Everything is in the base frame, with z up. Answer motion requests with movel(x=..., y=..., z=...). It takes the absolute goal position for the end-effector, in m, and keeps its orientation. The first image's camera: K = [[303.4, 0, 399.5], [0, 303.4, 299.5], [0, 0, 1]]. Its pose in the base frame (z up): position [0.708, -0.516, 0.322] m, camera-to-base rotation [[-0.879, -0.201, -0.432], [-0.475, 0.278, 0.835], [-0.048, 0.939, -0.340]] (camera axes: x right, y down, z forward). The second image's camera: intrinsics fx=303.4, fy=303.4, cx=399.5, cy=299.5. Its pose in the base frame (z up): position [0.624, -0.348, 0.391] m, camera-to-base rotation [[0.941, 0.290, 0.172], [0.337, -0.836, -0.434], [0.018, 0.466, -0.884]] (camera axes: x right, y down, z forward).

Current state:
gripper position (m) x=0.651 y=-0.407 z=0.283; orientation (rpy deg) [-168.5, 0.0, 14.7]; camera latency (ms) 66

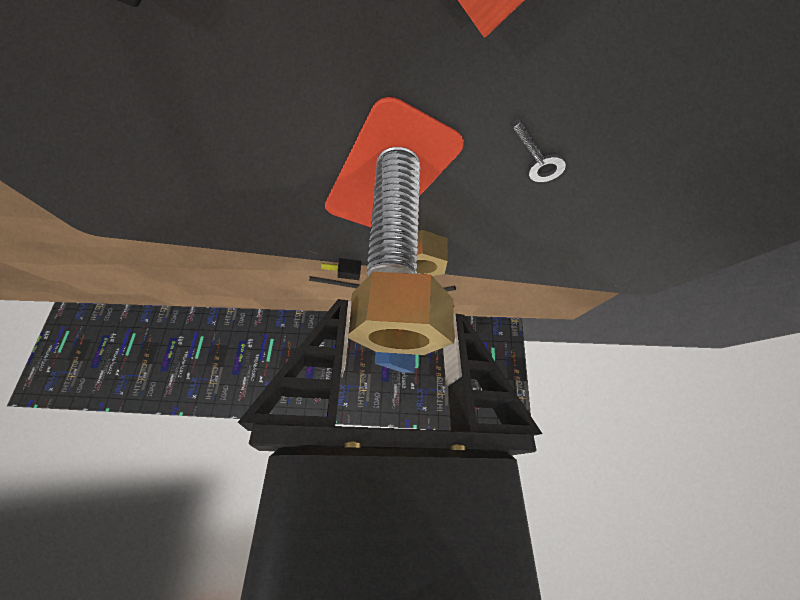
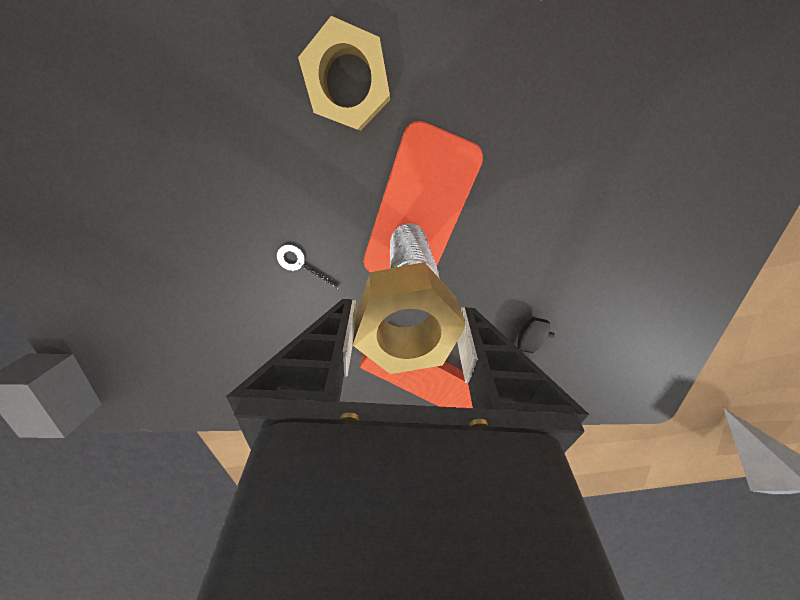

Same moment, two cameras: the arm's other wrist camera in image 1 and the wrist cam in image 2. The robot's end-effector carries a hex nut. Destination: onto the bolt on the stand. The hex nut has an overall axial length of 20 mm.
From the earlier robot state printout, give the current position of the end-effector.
x=0.651 y=-0.407 z=0.283

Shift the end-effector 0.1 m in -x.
movel(x=0.551, y=-0.407, z=0.283)

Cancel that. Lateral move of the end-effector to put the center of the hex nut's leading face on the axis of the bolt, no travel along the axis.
movel(x=0.654, y=-0.400, z=0.283)

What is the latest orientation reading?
[-168.5, 0.0, 14.7]
